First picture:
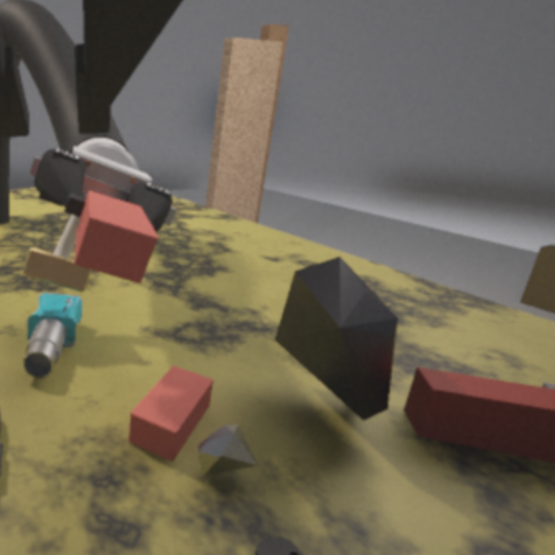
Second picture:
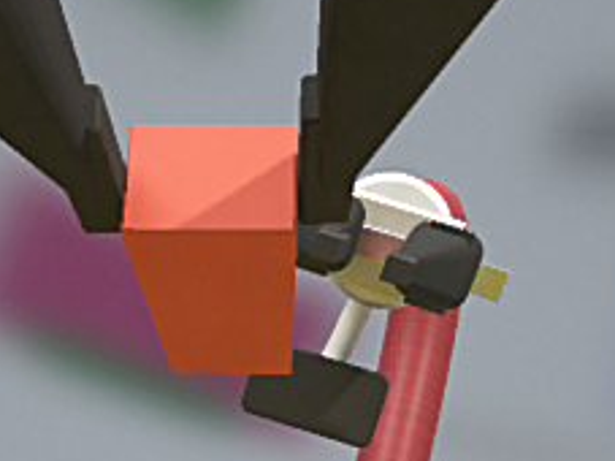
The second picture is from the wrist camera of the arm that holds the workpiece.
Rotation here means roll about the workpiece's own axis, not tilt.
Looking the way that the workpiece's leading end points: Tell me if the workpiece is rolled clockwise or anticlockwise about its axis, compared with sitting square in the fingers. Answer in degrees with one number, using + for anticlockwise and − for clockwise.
-3
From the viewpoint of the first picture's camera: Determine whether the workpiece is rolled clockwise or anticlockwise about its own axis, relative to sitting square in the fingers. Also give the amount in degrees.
3° anticlockwise
